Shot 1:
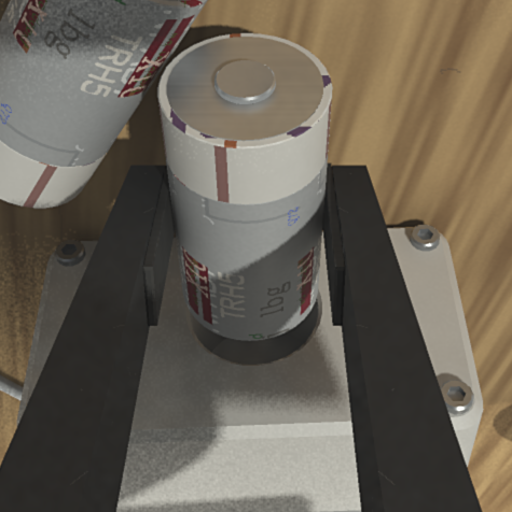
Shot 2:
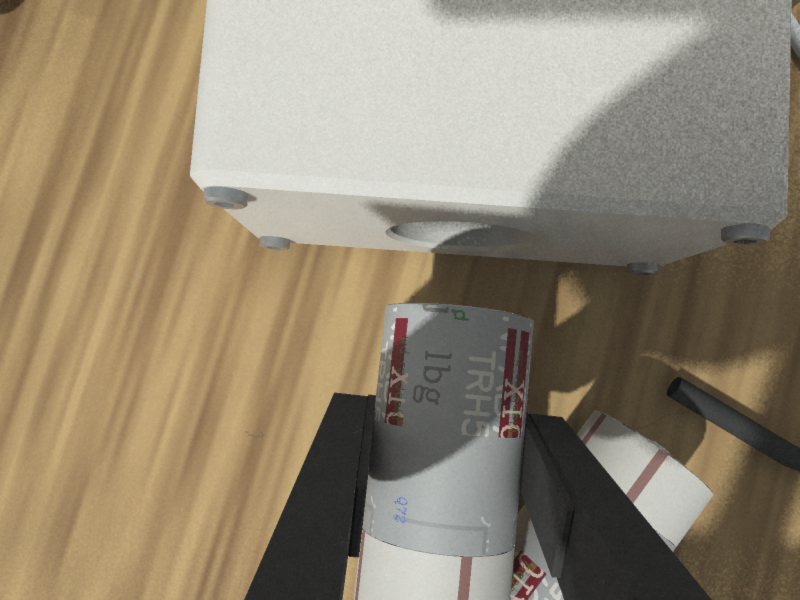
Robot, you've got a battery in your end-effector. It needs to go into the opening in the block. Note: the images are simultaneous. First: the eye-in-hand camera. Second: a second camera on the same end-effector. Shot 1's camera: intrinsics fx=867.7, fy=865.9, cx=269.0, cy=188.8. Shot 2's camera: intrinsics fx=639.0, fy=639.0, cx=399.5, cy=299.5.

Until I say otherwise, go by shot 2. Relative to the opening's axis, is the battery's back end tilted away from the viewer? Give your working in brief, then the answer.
If it were straight, the battery would be seen about 86° from end-on
It's seen about 84° from end-on
Its back end leans 86 - 84 = 2° toward the viewer, so its tip points away from the viewer
So: No

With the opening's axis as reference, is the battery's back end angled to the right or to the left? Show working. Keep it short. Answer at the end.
Tip at [459, 312]
30 mm back along its center line: [442, 485]
If it were straight, that would be at [448, 485]
The difference has a component of 6.2 px to the left
At about 5.84 px/mm, that's 6.2 / 5.84 = 1.1 mm
Its back end leans asin(1.1 / 30) = 2° that way, so its tip points to the right
So: Left

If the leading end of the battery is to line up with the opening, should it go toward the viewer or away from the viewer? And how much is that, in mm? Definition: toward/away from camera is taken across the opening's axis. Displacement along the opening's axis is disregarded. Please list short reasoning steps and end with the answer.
Shot 2: tip at [459, 312], opening at [461, 237]
Shot 1: tip at [250, 283], opening at [254, 307]
Let g be the gap along the axis, d the offset away from shot 2's camera, and s the offset to the right in shot 2
s ≈ 0.5 mm
In shot 2 it looks 13.1 mm out along the axis: 0.98 g + 0.18 d = 13.1
In shot 1 it looks 4.4 mm out along the axis: 0.59 g + 0.81 d - 0.03 s = 4.4
Solving: g = 14.3 mm, d = -4.9 mm
So: Away, 4.9 mm
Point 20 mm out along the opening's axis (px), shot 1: [248, 245]
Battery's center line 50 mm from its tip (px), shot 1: [245, 85]
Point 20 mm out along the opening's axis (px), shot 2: [454, 345]
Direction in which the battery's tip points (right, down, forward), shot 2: [0.11, -0.99, 0.11]
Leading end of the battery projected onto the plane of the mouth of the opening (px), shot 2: [464, 232]
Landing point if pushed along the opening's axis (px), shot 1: [254, 326]
